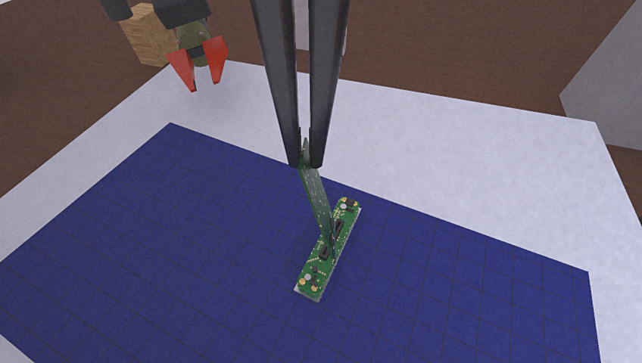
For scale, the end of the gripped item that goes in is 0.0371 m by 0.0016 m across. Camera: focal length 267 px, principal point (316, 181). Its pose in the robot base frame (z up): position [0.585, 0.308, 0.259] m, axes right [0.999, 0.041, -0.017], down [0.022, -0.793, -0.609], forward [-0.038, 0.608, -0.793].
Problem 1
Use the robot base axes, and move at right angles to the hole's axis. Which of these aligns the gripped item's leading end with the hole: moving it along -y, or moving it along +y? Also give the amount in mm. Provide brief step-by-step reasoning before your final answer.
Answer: Move right ≈ -1.9 mm, along [1.00, -0.07, 0.00]
Move to the far side ≈ 36.2 mm, along [0.07, 1.00, 0.00]
y: -1.9 × -0.07 + 36.2 × 1.0 = 36.3 mm
Answer: 36.3 mm +y
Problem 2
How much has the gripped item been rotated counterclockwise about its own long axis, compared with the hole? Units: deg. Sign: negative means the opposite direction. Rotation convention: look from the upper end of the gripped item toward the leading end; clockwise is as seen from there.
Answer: +26
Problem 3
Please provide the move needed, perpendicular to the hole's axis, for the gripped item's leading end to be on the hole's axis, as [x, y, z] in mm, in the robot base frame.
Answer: [0.5, 36.3, 0.0]
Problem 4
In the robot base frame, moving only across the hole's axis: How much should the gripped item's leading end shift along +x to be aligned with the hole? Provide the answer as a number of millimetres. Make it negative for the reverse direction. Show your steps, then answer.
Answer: Move right ≈ -1.9 mm, along [1.00, -0.07, 0.00]
Move to the far side ≈ 36.2 mm, along [0.07, 1.00, 0.00]
x: -1.9 × 1.0 + 36.2 × 0.07 = 0.6 mm
Answer: +0.6
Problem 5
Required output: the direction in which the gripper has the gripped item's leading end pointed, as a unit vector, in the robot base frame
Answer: [0.28, -0.31, -0.91]
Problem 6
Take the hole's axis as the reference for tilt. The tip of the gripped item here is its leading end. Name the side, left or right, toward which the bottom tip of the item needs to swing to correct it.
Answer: left
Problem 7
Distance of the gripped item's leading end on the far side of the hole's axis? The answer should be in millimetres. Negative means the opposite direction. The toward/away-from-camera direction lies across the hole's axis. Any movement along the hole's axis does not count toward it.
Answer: -36.2
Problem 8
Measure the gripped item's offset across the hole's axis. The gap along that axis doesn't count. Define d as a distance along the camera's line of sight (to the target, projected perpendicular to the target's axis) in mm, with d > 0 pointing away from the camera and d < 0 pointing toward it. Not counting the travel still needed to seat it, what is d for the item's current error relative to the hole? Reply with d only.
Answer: -36.2
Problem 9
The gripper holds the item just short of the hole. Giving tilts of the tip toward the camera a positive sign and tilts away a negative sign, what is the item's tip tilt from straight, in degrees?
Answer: +18°
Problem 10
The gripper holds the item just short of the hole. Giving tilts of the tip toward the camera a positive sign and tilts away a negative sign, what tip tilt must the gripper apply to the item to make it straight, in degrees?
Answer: -18°
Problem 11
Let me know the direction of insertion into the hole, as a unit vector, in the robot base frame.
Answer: [0.00, 0.00, -1.00]
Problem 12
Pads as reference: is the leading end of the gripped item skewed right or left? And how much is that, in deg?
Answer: 17° right
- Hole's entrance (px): (332, 237)
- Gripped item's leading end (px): (334, 241)
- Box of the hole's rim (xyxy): [322, 221, 340, 254]
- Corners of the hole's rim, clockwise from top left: (338, 221), (340, 221), (324, 254), (322, 253)
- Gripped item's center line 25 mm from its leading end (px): (324, 213)
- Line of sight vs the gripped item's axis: 45°
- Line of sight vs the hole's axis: 26°
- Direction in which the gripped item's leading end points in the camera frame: [0.28, 0.80, 0.52]
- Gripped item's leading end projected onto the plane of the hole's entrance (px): (331, 275)
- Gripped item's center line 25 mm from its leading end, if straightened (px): (335, 222)
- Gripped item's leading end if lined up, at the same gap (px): (334, 196)
